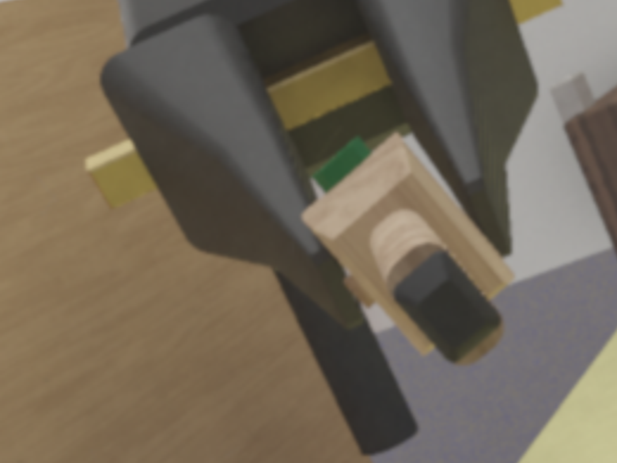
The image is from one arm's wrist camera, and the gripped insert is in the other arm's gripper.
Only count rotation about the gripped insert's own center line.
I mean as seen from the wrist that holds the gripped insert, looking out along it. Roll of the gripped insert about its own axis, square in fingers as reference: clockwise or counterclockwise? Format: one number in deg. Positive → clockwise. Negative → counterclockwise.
16
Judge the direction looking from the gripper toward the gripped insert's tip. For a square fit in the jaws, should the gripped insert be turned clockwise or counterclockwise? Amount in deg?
16° counterclockwise
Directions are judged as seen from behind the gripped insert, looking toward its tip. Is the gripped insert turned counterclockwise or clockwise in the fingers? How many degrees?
16° clockwise
